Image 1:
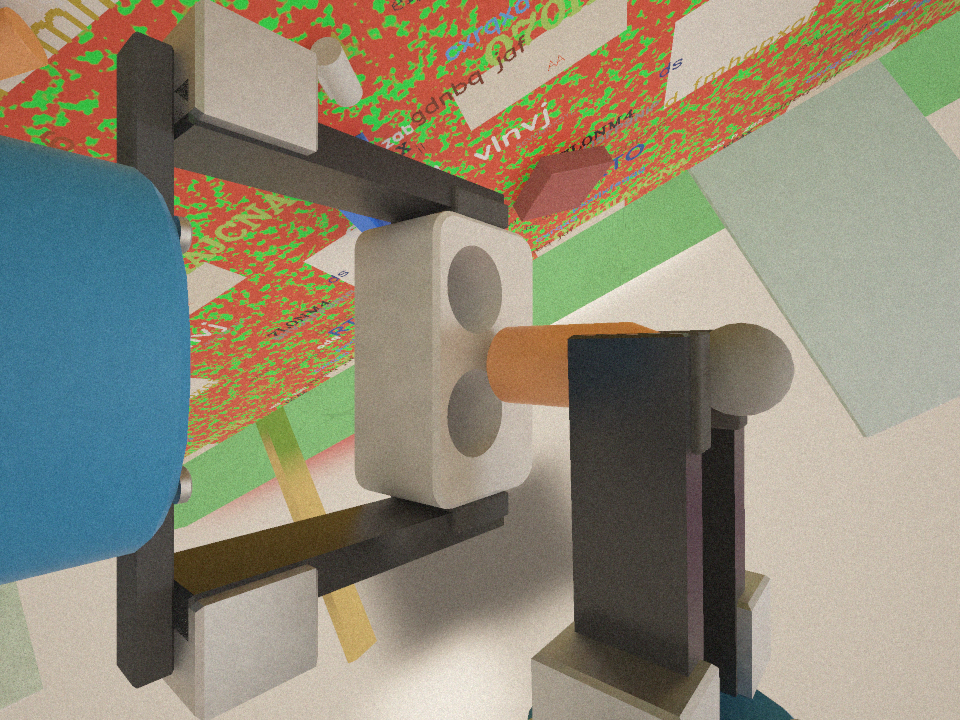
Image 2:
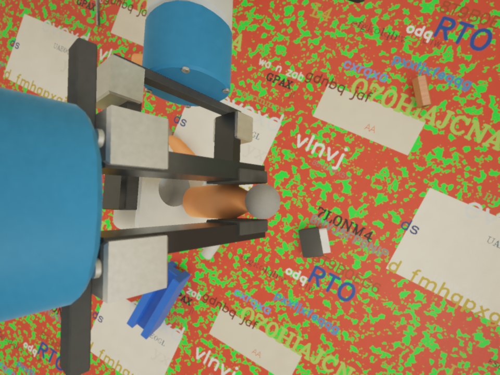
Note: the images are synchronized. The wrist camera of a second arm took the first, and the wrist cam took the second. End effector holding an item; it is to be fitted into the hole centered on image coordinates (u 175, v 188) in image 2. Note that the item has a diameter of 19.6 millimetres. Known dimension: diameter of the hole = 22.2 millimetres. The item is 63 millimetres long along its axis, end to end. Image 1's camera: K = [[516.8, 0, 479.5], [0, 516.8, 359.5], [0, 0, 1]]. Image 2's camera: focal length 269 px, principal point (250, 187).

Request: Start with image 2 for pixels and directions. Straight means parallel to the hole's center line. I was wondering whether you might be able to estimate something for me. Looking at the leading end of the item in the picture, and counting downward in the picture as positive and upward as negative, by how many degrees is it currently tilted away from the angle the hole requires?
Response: +2.4°
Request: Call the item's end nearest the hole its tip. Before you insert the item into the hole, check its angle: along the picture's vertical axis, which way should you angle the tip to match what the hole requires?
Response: Up
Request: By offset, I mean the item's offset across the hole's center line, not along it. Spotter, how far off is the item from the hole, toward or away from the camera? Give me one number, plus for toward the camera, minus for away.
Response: -12 mm
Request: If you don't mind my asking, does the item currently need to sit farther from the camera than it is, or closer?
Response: closer
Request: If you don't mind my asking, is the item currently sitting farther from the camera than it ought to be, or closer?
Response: farther
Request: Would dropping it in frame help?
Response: No
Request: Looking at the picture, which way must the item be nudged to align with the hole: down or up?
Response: Up
